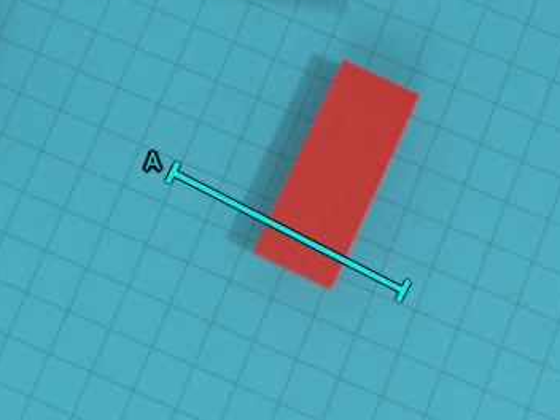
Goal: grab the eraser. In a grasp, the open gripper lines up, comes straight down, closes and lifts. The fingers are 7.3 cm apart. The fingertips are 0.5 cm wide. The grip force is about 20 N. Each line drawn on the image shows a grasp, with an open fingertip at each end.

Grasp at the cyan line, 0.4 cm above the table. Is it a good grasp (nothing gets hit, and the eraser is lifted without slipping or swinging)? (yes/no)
yes
